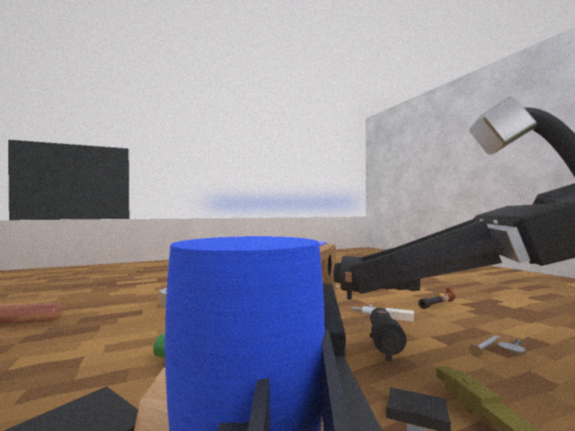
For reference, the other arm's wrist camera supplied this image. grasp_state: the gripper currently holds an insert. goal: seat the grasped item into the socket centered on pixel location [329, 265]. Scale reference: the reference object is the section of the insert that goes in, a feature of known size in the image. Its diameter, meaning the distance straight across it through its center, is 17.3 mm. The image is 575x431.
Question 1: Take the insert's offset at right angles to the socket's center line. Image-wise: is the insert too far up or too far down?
Too far down

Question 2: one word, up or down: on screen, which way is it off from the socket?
down

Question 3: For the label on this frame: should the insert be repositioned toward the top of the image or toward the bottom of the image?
Top
